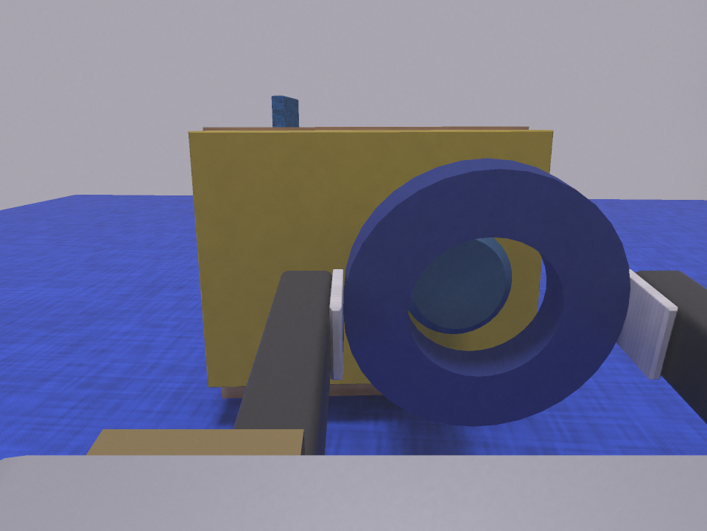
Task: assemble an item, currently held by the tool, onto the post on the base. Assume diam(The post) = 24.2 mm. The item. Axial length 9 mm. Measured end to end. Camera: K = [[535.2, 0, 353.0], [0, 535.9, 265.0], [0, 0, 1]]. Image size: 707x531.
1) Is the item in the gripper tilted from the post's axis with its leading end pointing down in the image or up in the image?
Up

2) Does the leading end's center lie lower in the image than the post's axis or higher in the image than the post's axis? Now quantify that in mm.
1 mm higher

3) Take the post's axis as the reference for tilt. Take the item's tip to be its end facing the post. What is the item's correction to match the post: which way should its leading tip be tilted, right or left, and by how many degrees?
Left, 2.4 degrees

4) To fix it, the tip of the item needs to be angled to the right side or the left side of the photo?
It needs to be angled to the left side.

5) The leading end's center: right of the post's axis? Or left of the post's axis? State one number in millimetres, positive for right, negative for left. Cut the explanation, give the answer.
1

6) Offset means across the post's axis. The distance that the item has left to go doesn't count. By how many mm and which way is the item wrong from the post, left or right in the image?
1 mm right
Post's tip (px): x=458, y=284
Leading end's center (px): x=474, y=289
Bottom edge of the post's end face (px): x=456, y=328
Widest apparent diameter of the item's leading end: 266 px
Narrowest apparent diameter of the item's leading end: 234 px
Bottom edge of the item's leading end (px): x=464, y=398
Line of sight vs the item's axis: 27.7 degrees
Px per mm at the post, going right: 4.7
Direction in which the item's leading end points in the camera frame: [0.00, -0.38, 0.93]
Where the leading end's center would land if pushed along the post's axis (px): x=465, y=278
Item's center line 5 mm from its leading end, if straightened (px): x=481, y=296
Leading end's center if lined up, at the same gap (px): x=467, y=295
